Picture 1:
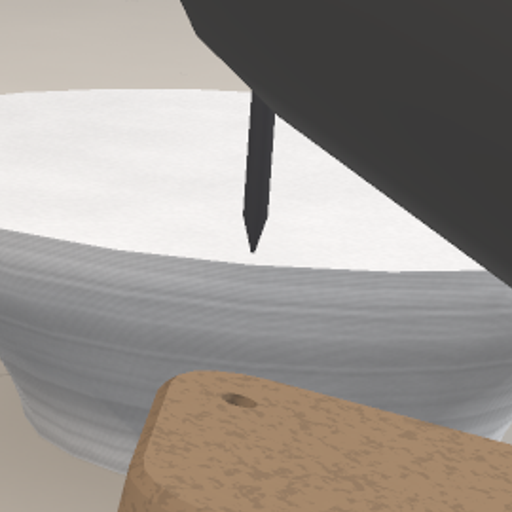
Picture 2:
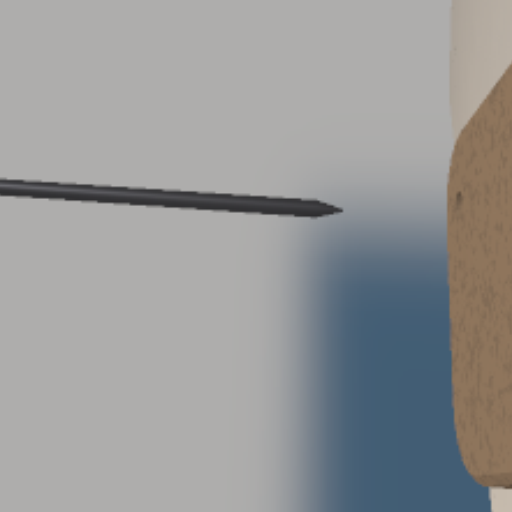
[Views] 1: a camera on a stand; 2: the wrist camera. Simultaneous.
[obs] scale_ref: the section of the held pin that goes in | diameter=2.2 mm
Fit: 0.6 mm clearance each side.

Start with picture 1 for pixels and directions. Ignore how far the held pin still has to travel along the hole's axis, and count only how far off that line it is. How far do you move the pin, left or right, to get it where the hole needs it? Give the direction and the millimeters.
2.1 mm right
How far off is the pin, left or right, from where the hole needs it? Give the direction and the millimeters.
2.1 mm left
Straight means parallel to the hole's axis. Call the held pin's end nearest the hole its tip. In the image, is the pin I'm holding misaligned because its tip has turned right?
Yes
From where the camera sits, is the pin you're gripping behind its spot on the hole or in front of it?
In front
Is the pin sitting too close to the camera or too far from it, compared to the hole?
Too close
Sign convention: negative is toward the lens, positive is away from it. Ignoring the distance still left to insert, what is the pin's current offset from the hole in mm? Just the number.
-1.1
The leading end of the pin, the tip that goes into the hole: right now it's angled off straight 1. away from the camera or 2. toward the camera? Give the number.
2
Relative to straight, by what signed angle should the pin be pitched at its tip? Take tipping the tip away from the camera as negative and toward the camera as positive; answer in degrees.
-3°
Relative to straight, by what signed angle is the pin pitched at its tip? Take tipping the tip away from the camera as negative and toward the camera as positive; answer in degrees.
+3°
